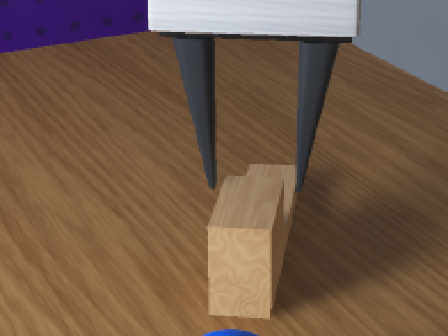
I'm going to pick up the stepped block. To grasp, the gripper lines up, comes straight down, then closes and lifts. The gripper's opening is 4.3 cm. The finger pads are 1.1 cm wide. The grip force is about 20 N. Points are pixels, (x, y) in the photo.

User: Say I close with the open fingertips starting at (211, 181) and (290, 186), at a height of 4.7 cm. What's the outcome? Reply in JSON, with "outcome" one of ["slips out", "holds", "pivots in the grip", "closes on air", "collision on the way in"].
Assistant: {"outcome": "holds"}
